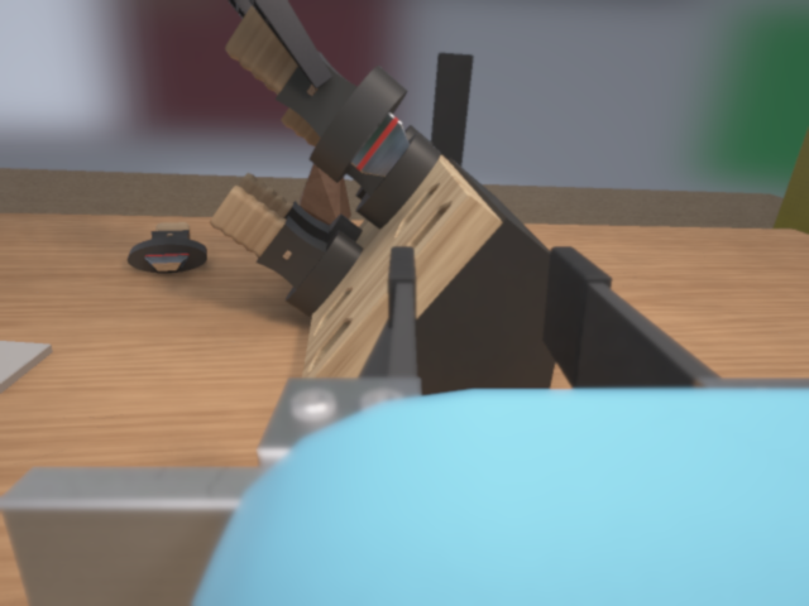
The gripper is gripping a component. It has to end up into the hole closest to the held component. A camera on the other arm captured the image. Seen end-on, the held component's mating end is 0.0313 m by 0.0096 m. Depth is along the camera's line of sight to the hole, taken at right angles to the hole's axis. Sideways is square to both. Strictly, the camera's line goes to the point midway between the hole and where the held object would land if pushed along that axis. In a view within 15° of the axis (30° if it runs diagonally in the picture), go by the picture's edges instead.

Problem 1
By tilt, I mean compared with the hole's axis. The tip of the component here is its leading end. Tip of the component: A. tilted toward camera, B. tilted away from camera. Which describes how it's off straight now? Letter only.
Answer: A
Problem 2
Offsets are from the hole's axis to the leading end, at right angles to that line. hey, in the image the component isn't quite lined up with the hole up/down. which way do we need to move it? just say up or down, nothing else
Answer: down
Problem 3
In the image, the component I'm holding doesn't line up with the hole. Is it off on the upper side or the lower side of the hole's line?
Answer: upper
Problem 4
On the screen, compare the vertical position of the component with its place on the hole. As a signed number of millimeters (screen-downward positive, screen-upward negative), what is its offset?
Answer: -13.1 mm
